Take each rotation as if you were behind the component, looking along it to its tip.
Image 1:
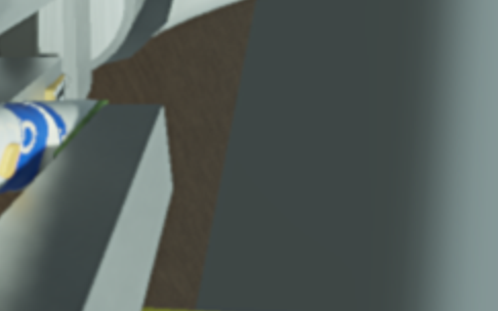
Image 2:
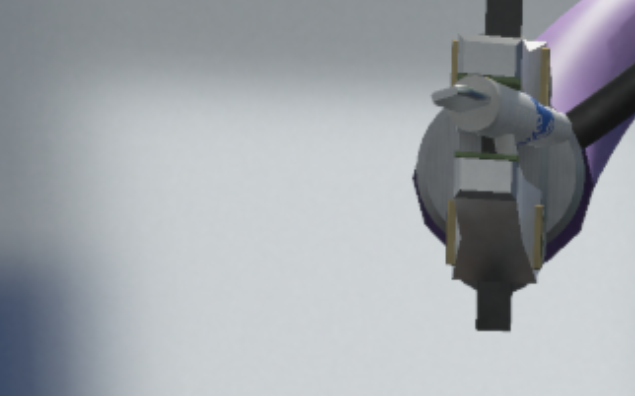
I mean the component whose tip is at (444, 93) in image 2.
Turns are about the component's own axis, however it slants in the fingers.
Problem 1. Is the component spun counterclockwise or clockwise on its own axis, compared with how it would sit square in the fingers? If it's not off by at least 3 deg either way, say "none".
Clockwise
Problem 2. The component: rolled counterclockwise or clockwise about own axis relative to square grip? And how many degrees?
Clockwise, 16 deg
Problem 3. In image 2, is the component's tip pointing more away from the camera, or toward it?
Toward
